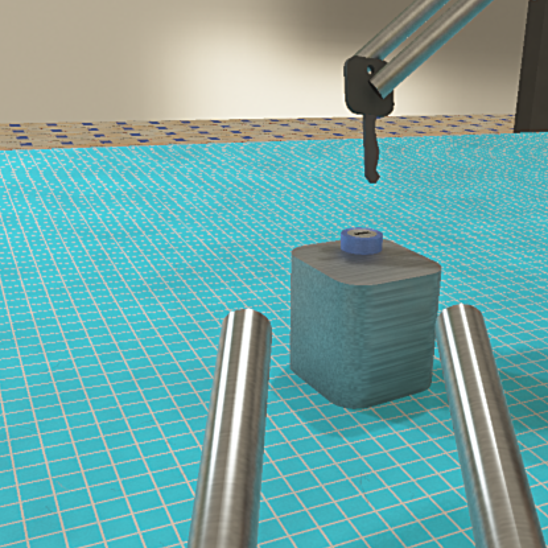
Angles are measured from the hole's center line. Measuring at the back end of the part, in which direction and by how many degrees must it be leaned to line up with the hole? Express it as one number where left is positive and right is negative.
-5°
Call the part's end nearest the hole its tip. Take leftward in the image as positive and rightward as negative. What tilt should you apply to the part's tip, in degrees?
5°
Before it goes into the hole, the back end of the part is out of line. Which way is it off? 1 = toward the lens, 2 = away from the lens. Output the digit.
2
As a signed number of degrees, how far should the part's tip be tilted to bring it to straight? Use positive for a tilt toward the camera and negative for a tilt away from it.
-20°
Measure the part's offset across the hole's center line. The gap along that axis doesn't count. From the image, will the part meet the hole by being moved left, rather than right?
Yes
